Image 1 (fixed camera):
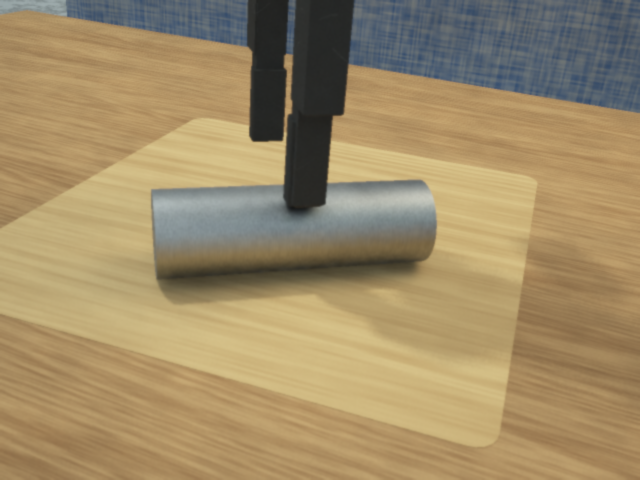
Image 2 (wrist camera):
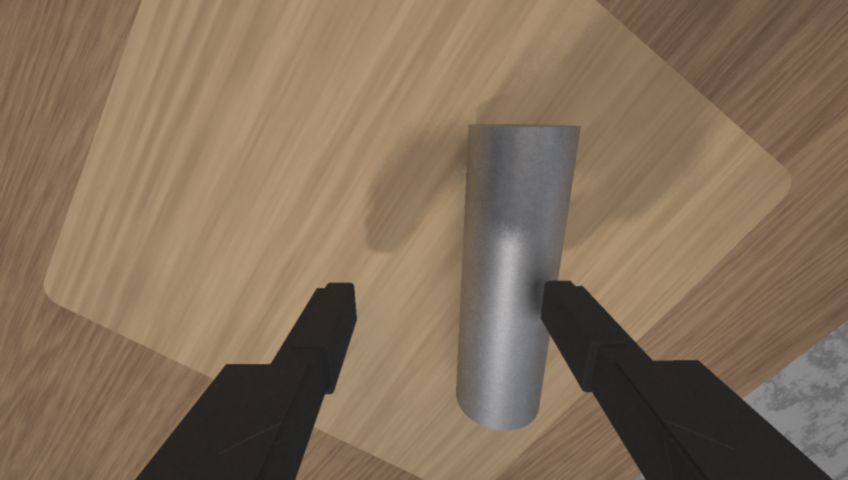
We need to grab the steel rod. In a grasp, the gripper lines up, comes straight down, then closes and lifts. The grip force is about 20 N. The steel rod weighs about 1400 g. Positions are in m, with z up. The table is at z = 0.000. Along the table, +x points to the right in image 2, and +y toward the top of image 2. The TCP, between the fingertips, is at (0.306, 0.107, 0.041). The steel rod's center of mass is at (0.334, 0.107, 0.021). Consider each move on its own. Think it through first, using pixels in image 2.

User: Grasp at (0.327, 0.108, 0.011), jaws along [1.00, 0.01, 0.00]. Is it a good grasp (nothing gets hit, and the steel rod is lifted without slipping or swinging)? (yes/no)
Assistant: Open fingertips: (411, 268) and (565, 267)
Their height above the table: 0.011 m
Way in: clear.
The fingers overlap it by 0.031 m from their tips.
Width at the pads: 0.041 m
Once gripped, the pads press on it head-on.
Weight: about 1400 g
Center of mass: (507, 279), 0.001 m horizontally from the middle of where it's gripped
The pads can hold that.
Answer: yes

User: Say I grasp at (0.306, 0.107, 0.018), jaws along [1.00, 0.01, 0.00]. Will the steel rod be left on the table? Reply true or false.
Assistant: Open fingertips: (364, 277) and (526, 275)
Their height above the table: 0.018 m
Way in: a finger hits the steel rod at (544, 281).
Answer: true

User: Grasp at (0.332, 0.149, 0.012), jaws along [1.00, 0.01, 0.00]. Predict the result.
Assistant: Open fingertips: (421, 183) and (591, 181)
Their height above the table: 0.012 m
Way in: clear.
The fingers overlap it by 0.030 m from their tips.
Width at the pads: 0.041 m
Once gripped, the pads press on it head-on.
Weight: about 1400 g
Center of mass: (507, 279), 0.043 m horizontally from the middle of where it's gripped
That's more twist than the pads can resist.
Answer: It swings in the fingers, since they grip too far from its center of mass.
